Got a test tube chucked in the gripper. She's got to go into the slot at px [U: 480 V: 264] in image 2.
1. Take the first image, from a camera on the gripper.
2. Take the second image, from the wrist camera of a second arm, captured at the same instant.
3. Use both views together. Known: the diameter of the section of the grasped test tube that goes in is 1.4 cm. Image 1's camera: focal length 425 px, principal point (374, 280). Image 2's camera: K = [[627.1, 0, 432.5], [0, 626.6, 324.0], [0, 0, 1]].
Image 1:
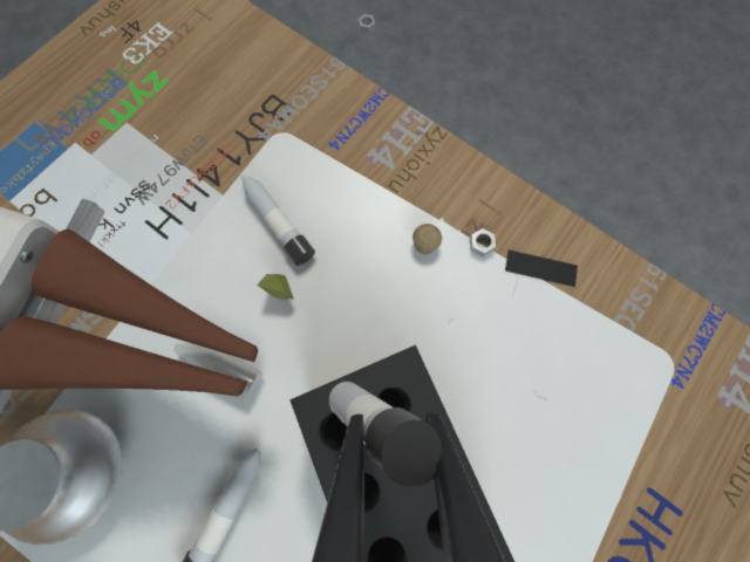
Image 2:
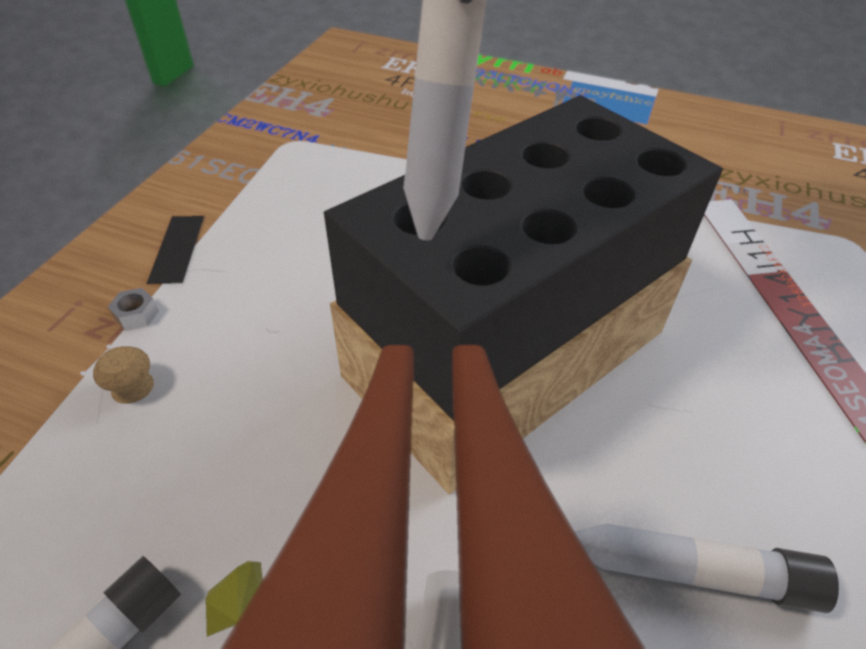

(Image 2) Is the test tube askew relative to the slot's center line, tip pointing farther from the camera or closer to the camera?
closer
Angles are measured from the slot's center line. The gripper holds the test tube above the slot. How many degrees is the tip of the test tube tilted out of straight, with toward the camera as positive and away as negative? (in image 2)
+21°
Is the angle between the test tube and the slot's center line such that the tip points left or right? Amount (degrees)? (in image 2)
left, 5°
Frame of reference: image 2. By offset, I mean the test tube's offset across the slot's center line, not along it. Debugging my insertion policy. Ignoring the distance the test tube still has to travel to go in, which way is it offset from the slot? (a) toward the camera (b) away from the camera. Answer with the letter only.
a
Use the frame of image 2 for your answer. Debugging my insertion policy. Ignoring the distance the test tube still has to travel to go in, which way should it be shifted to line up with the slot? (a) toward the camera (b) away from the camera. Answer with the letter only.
b
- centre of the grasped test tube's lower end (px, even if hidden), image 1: (338, 393)
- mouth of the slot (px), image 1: (337, 430)
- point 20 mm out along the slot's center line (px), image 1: (333, 433)
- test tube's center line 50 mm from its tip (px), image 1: (376, 423)
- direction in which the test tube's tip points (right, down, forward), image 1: [-0.32, 0.05, 0.94]
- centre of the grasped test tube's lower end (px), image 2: (425, 237)
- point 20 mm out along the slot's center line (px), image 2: (486, 206)
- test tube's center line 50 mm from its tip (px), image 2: (451, 29)
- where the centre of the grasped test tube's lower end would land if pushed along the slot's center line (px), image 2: (425, 272)
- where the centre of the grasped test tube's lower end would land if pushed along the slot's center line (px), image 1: (340, 393)
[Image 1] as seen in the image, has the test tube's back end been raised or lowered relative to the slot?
it's been lowered.
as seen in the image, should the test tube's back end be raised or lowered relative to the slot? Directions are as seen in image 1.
it should be raised.
